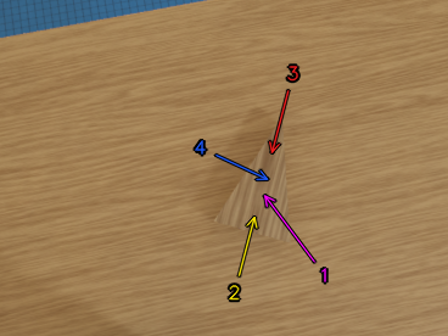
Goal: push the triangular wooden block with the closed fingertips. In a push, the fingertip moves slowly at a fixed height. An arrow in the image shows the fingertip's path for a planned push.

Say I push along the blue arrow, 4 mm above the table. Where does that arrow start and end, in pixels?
From (215, 155) to (267, 179)

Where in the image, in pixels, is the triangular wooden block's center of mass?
(261, 193)

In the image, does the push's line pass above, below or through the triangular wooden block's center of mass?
Above it

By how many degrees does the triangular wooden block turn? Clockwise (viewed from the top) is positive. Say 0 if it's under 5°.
36
